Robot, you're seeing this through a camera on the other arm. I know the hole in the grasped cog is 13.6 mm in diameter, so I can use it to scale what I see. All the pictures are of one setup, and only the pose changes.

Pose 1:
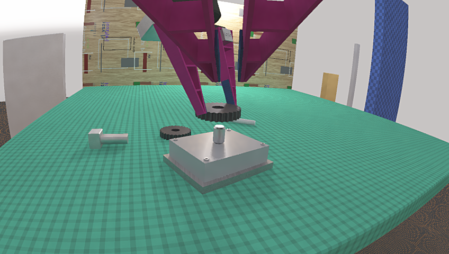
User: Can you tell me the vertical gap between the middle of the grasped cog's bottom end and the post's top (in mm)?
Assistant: 12.7 mm

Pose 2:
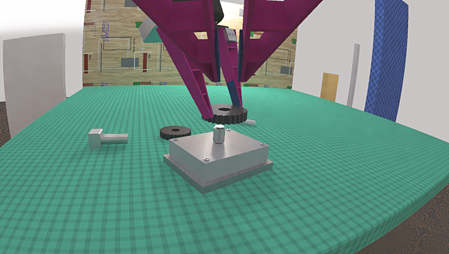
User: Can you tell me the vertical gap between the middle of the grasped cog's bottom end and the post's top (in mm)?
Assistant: 10.9 mm
